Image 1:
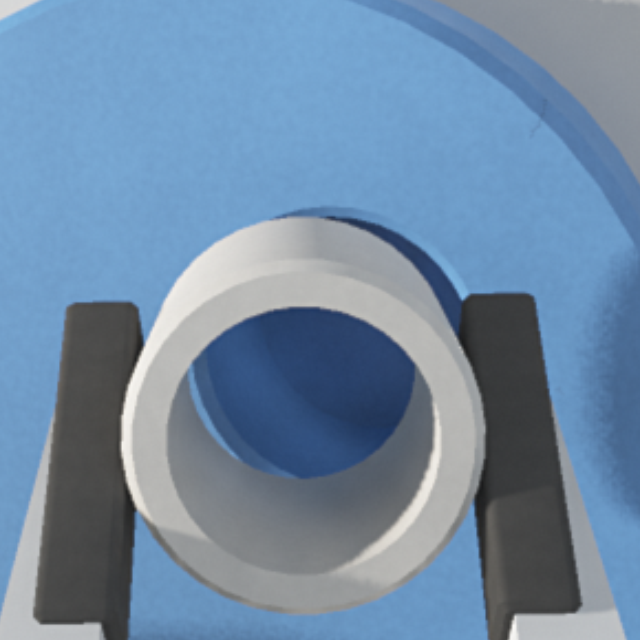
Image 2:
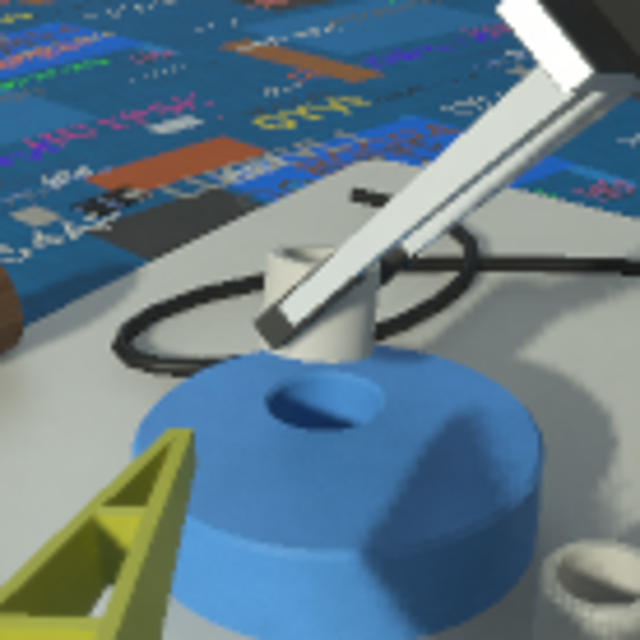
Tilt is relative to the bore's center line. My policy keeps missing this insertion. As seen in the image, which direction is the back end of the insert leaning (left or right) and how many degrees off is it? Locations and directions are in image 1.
Right, 14 degrees
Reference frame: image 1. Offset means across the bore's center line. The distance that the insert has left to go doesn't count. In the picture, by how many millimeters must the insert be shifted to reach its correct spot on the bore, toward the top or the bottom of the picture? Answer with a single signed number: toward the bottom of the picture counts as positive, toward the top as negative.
+2.1 mm
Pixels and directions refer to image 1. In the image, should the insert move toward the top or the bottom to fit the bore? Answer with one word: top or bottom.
bottom
